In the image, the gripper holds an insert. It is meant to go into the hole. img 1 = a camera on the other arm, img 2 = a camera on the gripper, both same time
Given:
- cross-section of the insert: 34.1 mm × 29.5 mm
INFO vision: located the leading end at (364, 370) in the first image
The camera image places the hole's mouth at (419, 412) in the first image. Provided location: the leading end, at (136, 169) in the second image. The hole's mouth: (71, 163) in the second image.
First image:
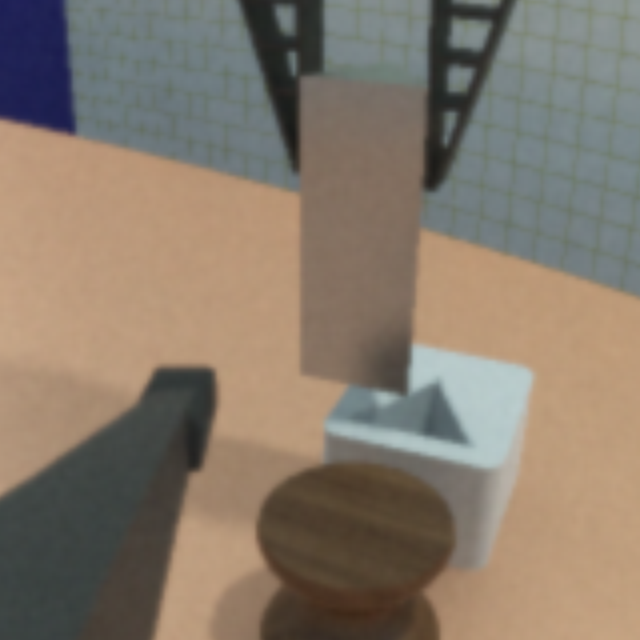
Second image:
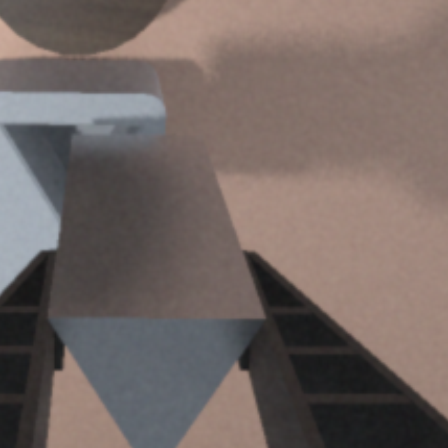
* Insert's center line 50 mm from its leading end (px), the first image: (369, 217)
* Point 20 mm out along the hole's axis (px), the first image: (424, 357)
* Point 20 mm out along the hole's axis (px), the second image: (68, 190)
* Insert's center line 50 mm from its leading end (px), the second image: (144, 255)
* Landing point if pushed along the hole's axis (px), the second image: (135, 152)
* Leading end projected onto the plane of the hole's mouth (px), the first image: (362, 406)
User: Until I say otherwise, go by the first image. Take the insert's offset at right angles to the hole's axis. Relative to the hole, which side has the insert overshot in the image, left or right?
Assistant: Left
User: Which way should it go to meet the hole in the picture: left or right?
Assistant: Right
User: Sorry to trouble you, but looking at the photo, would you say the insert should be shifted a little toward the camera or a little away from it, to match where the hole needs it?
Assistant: toward
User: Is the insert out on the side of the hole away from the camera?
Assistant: Yes
